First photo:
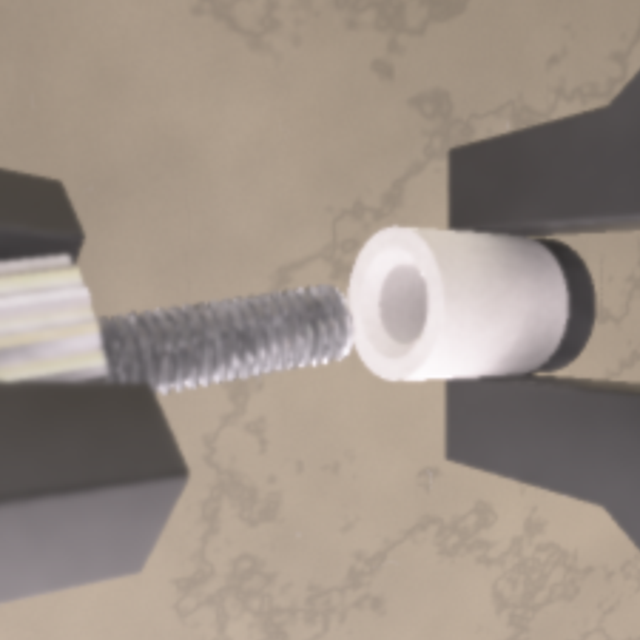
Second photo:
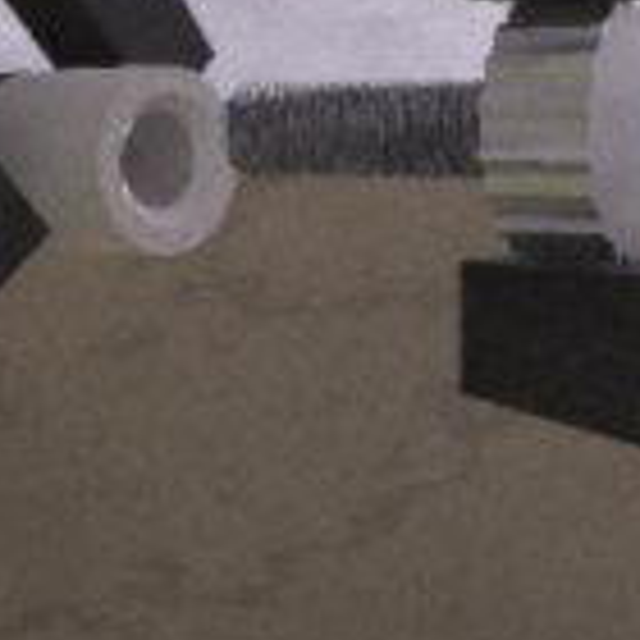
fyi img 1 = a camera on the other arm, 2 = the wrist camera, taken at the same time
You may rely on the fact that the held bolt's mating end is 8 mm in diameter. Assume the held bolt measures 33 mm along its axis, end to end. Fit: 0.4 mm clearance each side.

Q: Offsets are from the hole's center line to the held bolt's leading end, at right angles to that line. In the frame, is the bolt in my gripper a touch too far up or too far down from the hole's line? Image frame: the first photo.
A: down

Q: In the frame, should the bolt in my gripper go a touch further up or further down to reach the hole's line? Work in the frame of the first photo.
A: up

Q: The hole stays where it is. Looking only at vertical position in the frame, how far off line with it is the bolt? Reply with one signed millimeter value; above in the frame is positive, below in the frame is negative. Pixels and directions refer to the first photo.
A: -1.9 mm

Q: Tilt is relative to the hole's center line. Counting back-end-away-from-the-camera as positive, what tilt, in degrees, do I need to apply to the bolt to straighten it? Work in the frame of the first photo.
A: -7 degrees

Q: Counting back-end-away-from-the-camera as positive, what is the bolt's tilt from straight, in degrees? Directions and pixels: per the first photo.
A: 7 degrees

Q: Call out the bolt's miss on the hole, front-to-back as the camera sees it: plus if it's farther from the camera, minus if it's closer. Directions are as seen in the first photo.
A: -1.9 mm

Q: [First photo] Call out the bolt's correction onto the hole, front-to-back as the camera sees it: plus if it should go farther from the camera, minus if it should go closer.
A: +1.9 mm

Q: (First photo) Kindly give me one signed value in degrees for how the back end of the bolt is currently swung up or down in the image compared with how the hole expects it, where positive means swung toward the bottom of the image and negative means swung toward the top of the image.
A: +9°
